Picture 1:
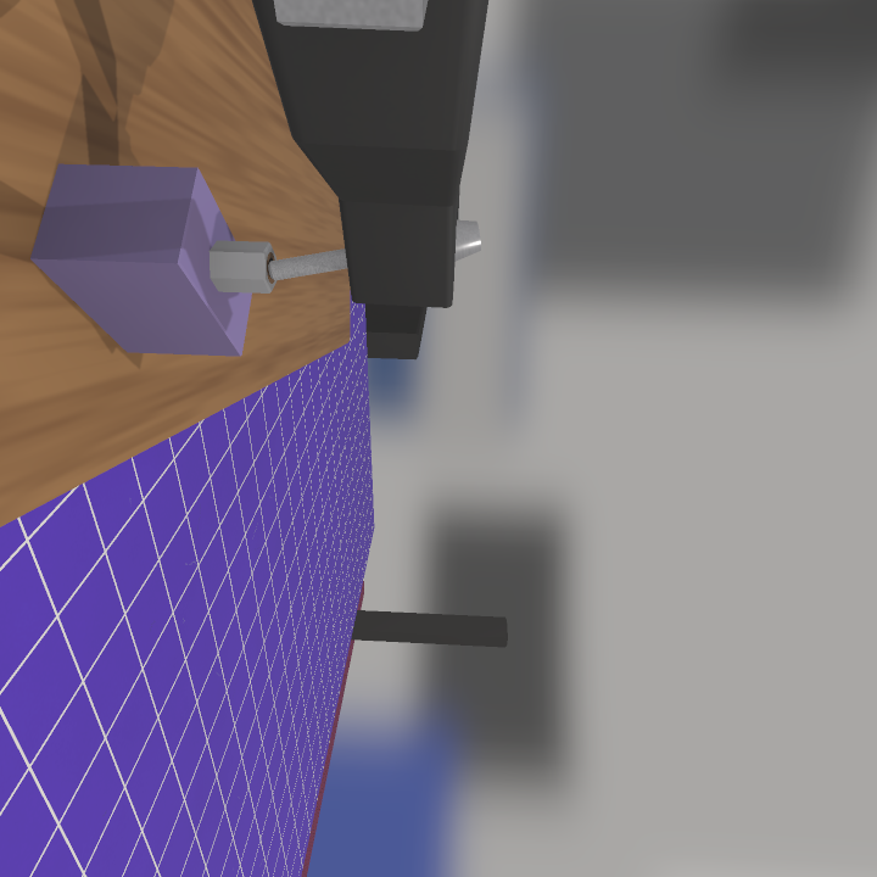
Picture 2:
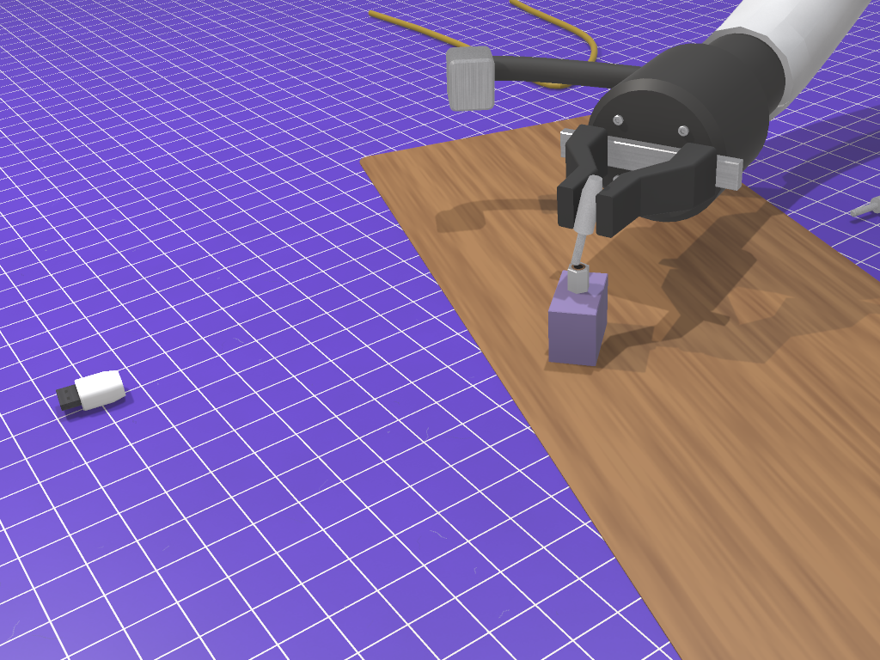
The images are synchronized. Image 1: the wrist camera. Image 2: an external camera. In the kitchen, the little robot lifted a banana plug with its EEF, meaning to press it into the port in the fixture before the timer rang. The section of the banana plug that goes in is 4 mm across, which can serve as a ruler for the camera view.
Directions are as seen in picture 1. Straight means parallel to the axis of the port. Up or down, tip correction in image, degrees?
Up 11.0°
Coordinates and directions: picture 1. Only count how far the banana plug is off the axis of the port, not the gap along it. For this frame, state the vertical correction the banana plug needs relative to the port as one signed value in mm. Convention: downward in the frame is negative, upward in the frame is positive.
+0.7 mm
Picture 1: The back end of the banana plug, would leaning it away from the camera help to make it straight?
No
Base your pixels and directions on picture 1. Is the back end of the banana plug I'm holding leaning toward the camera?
No.
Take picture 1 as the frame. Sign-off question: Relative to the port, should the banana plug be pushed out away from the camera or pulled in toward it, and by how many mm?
Out away from the camera, 2.3 mm
